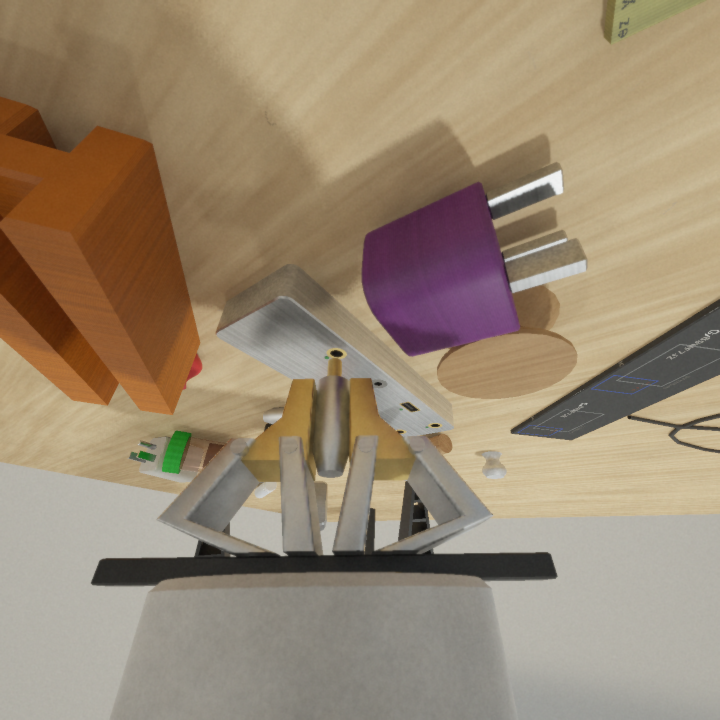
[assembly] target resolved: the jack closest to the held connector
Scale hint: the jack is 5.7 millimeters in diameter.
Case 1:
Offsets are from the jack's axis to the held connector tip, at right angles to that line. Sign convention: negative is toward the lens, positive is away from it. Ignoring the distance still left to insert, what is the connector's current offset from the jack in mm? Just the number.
-8.8
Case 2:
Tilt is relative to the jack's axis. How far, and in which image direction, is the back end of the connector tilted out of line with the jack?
3° to the right
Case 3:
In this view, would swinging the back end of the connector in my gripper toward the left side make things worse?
No
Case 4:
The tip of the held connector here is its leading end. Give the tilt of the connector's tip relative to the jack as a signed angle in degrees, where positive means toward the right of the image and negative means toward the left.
-3°
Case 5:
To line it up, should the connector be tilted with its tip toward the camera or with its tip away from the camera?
Tilt it 5° with its tip toward the camera.
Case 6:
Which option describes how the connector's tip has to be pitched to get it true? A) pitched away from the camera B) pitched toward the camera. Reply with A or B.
B
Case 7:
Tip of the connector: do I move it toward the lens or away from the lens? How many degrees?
Toward the lens, 5°
